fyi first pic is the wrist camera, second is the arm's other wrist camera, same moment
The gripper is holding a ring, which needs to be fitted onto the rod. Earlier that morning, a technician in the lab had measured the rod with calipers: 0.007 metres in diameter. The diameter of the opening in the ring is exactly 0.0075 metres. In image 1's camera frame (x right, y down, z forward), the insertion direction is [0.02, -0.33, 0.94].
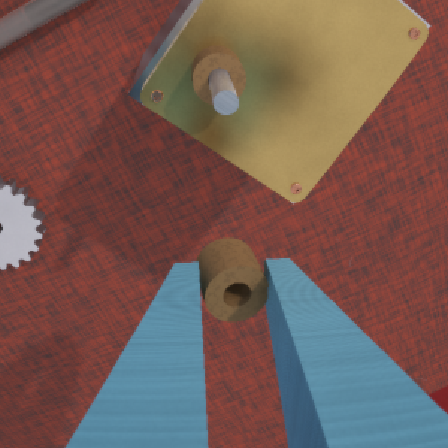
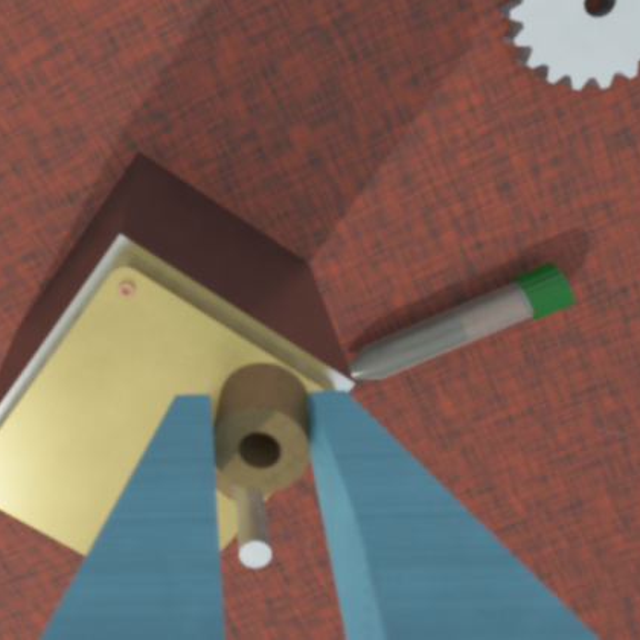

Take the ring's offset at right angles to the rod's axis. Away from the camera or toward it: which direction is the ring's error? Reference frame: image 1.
Away from the camera.
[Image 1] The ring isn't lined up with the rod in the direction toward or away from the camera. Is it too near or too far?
Too far
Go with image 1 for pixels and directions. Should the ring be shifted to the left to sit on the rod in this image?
No
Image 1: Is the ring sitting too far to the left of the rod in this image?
Yes
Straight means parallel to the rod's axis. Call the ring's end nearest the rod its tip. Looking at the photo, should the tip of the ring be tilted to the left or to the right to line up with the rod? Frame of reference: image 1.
To the right.
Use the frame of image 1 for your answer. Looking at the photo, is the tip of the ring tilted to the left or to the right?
To the left.
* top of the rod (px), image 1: [226, 102]
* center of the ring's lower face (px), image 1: [224, 264]
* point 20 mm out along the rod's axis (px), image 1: [232, 124]
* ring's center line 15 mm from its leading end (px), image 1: [236, 293]
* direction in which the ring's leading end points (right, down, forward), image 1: [-0.12, -0.32, 0.94]
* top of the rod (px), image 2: [255, 554]
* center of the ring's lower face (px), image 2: [264, 401]
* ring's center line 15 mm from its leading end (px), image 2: [260, 447]
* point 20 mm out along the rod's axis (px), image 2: [263, 626]
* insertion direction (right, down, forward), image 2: [0.02, -0.33, 0.94]
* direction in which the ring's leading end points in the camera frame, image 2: [0.16, -0.34, 0.93]
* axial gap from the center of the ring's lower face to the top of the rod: 9.2 mm
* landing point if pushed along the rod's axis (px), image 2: [260, 377]
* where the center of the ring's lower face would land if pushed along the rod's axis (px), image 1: [222, 248]
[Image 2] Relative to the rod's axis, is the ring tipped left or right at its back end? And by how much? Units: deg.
left, 8°
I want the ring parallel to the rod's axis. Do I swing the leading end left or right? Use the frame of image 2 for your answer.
left
